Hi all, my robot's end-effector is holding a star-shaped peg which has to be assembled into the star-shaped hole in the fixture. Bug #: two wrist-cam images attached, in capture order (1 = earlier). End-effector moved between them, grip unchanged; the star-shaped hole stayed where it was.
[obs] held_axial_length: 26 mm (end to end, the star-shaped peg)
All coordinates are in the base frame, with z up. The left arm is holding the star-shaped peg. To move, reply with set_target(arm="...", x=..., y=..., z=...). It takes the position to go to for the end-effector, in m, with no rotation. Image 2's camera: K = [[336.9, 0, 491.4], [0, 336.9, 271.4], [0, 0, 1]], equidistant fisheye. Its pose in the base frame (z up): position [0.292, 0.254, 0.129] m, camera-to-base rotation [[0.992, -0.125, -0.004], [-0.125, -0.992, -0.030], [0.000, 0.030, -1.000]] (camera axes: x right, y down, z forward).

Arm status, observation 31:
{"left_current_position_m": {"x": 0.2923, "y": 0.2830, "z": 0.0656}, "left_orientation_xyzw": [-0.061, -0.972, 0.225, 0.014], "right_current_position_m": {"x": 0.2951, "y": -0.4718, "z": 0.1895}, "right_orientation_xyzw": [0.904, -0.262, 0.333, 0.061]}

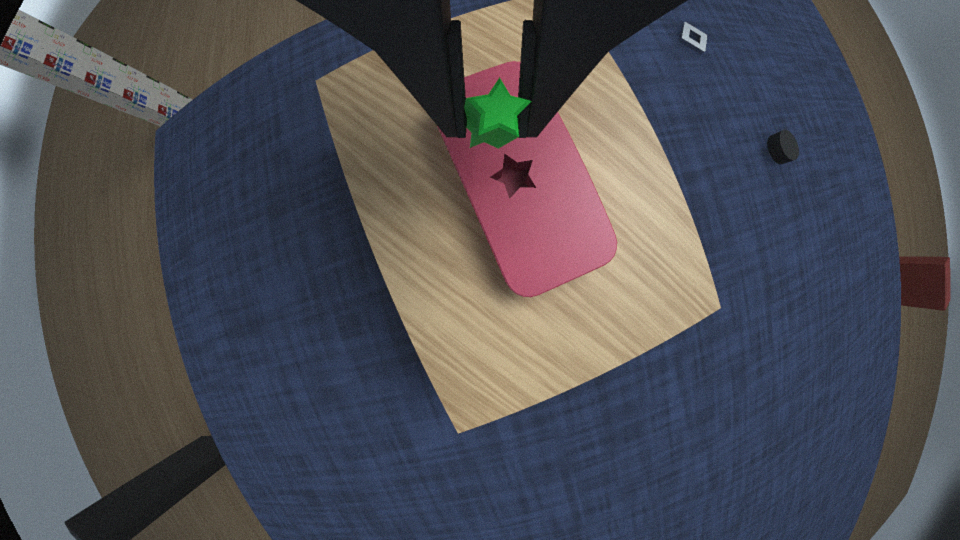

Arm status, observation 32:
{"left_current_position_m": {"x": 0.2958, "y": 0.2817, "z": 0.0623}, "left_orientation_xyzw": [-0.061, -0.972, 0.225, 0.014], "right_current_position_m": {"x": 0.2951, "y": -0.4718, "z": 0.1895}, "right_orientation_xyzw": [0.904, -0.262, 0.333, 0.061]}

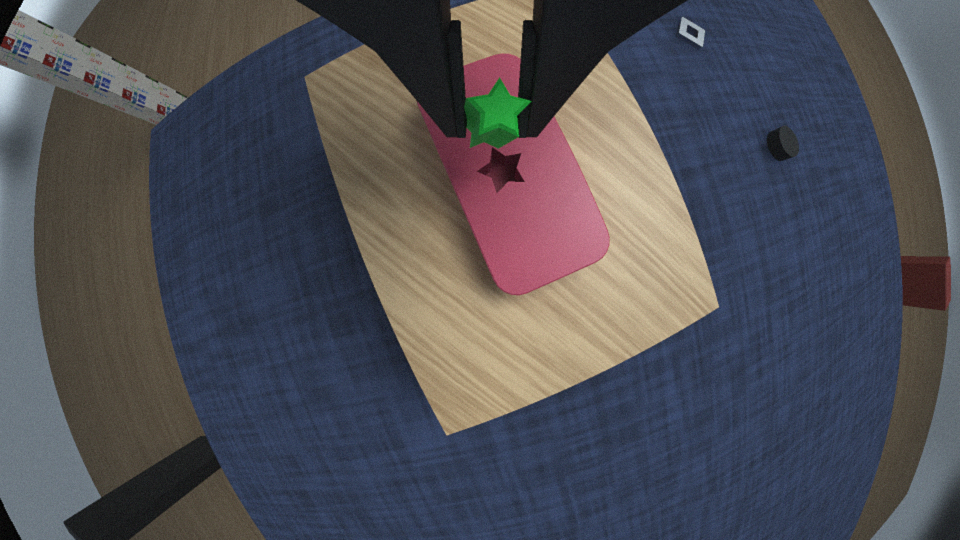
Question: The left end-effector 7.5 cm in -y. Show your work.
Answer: Now at {"x": 0.2958, "y": 0.2817, "z": 0.0623}
Move by {"x": 0.0000, "y": -0.0750, "z": 0.0000}
x: 0.2958 + 0.0000 = 0.2958
y: 0.2817 - 0.0750 = 0.2067
z: 0.0623 + 0.0000 = 0.0623
So: set_target(arm="left", x=0.2958, y=0.2067, z=0.0623)
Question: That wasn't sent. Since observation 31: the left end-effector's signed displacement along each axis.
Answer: {"x": 0.0035, "y": -0.0013, "z": -0.0033}
